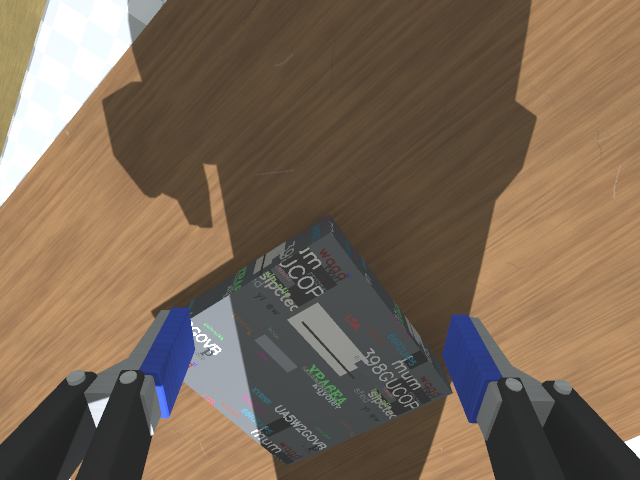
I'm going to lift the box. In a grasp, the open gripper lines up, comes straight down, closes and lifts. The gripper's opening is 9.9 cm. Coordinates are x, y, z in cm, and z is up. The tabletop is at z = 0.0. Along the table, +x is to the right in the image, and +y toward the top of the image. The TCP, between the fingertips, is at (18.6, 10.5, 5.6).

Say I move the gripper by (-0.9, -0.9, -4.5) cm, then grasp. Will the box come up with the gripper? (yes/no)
no
